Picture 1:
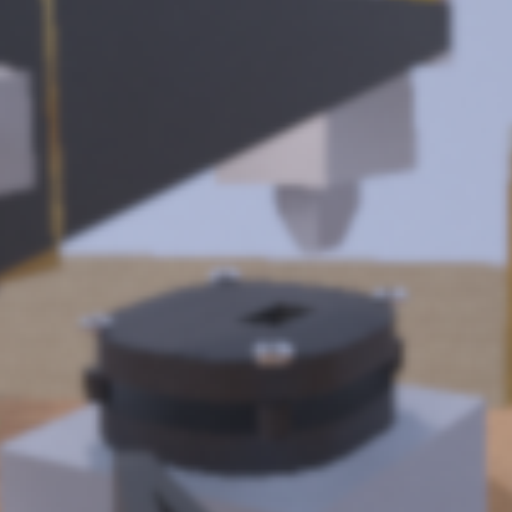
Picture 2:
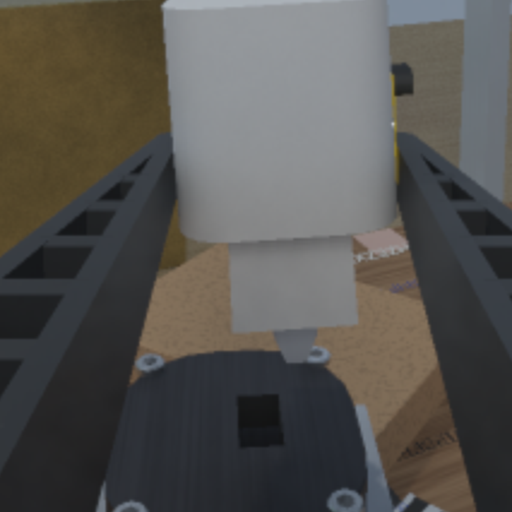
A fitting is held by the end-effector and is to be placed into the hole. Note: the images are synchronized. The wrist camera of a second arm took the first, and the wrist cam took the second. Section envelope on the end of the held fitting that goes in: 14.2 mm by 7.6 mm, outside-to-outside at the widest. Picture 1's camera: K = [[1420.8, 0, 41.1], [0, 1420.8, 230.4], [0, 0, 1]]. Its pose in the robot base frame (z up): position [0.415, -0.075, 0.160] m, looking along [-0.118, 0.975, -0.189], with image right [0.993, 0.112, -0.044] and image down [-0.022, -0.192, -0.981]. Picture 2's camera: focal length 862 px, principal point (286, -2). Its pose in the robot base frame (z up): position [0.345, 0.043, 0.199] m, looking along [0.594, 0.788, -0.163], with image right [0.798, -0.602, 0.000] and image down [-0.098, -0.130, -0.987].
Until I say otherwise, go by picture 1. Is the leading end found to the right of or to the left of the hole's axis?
right
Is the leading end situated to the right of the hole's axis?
yes
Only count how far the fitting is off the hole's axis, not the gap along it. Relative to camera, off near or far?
Near
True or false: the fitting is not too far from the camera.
True
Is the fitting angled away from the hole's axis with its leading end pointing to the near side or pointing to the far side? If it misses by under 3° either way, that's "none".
near side
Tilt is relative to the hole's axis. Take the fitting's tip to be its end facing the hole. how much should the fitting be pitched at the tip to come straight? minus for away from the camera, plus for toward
-4.4°
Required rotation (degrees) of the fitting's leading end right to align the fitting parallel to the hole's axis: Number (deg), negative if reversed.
-1.2
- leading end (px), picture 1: (320, 249)
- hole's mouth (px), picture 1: (277, 314)
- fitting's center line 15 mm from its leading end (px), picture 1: (317, 158)
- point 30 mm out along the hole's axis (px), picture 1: (275, 136)
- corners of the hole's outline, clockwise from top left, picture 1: (234, 321), (278, 302), (319, 308), (276, 327)
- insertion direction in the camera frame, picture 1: [0.04, 0.98, 0.19]
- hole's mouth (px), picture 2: (259, 419)
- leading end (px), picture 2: (296, 352)
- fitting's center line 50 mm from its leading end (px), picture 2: (279, 80)
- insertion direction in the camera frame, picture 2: [0.00, 0.99, 0.16]
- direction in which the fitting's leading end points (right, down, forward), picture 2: [0.06, 0.99, 0.11]
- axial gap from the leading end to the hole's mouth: 11 mm
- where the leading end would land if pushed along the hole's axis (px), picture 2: (296, 409)
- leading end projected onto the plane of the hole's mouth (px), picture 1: (320, 316)
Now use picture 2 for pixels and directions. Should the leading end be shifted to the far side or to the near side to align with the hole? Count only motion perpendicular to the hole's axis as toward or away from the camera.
near side
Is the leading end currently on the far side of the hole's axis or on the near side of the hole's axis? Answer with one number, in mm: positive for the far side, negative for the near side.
3
